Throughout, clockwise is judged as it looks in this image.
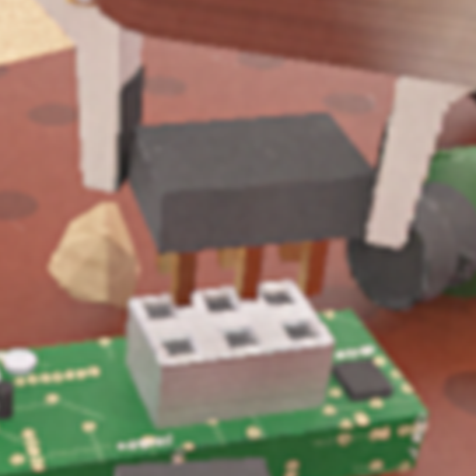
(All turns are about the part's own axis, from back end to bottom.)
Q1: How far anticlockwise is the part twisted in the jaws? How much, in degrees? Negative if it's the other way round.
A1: +31
